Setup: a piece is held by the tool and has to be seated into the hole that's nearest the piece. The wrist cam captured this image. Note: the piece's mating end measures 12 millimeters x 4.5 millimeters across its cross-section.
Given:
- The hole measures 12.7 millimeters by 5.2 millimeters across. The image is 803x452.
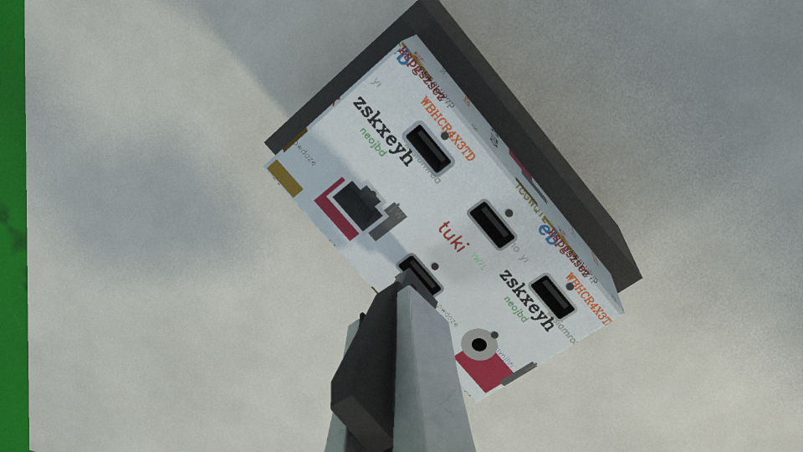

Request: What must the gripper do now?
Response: Swing the piece's tail end 2.3° right and 2.9° toward the camera, pivoting on its tip. Shift the piece 0.8 mm away from the camera. Then guide it straight in.
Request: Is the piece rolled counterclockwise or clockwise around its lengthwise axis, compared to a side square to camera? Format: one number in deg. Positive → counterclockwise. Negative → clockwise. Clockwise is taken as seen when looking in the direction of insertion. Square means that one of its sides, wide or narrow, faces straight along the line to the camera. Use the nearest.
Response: -31.6
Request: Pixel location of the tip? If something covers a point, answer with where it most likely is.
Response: (417, 289)
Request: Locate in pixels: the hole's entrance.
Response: (419, 277)
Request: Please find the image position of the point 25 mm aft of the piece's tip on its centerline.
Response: (396, 341)
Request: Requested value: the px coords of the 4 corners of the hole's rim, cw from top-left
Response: (397, 265), (412, 254), (442, 289), (427, 299)
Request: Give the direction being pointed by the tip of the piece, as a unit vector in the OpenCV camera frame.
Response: [0.22, -0.37, 0.90]
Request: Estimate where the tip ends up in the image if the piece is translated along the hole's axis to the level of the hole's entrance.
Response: (421, 275)
